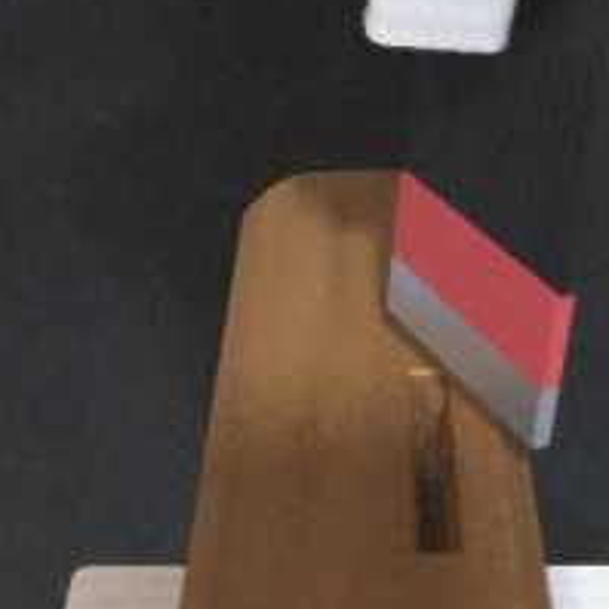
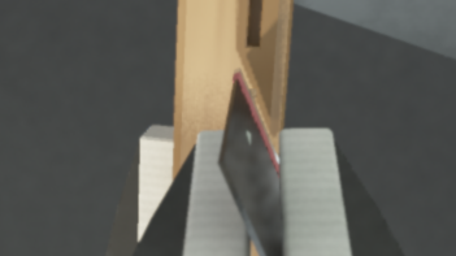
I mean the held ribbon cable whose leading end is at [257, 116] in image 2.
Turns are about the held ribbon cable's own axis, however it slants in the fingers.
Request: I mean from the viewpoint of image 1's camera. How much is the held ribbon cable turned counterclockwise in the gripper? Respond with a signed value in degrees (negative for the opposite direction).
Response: +21.0
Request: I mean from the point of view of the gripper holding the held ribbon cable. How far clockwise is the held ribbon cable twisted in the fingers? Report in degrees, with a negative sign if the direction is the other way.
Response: -21.0
